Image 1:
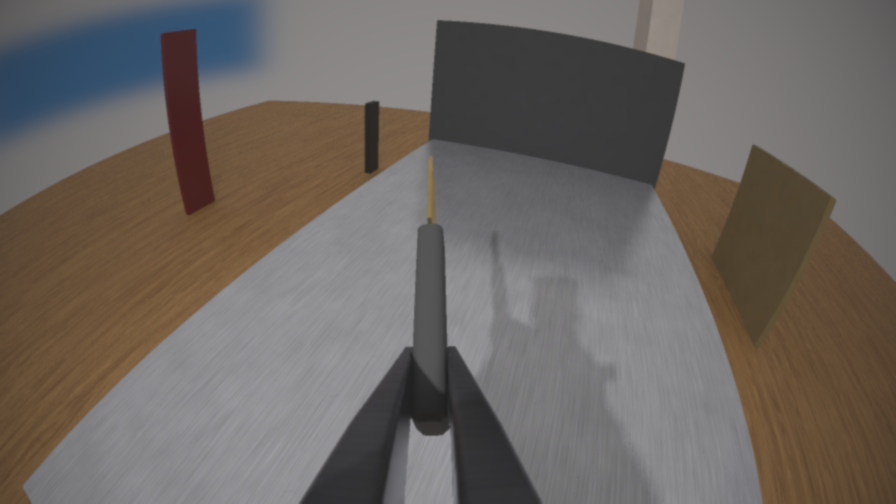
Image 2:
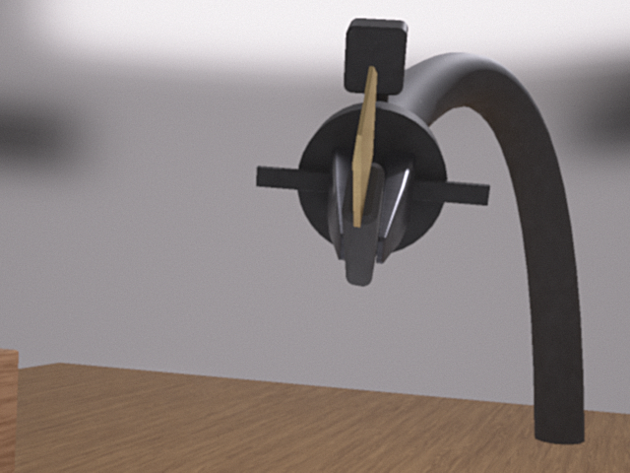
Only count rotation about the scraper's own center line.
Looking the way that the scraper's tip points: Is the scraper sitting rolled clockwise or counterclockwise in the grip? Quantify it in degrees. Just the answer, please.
Counterclockwise, 4°
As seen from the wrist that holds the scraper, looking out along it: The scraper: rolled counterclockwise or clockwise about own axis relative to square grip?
Counterclockwise
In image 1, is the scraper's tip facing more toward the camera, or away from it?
Away
